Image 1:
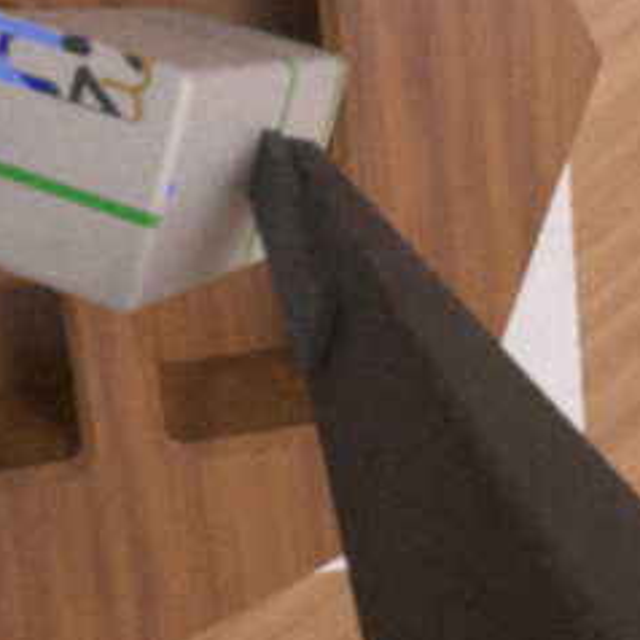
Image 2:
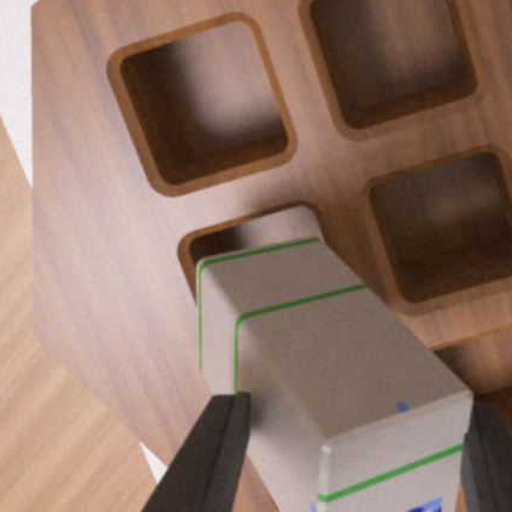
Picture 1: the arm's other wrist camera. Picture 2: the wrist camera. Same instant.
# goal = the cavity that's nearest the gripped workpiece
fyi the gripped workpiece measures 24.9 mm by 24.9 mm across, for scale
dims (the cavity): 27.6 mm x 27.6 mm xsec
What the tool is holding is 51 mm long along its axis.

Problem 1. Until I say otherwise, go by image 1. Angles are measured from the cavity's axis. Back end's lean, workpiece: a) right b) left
b
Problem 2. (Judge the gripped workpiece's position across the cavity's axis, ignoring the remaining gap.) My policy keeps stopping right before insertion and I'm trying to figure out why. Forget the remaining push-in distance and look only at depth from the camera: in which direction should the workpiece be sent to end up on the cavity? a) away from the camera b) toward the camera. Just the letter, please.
b
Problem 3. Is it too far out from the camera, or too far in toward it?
Too far out from the camera, 2 mm.
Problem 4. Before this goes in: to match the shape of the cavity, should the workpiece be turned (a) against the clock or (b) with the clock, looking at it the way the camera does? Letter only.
a
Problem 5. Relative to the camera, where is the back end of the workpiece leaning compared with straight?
Toward the camera
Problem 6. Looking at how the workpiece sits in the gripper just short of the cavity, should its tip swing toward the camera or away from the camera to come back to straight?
Its tip should swing 24° toward the camera.
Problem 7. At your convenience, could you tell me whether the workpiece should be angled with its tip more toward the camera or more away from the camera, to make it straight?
Toward
